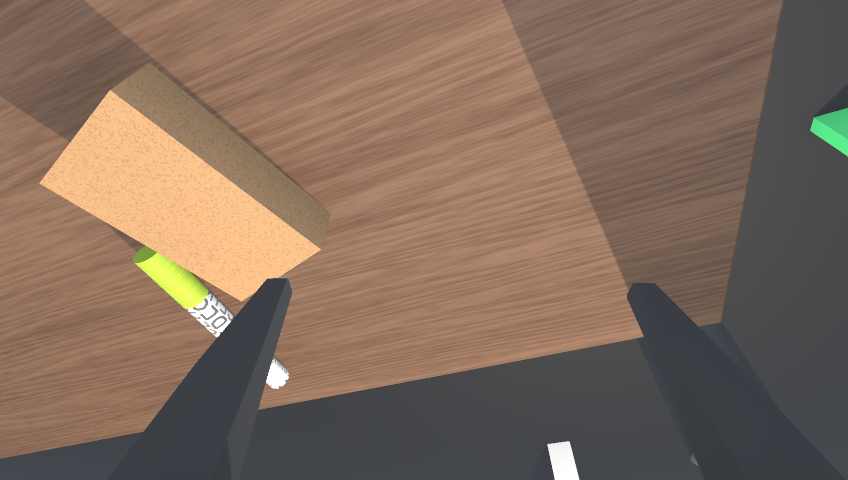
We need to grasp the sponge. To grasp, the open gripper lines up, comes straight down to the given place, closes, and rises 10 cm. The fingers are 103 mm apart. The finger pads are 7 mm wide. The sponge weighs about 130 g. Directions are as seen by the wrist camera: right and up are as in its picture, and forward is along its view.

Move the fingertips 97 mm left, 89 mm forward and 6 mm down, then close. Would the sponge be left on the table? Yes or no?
Yes
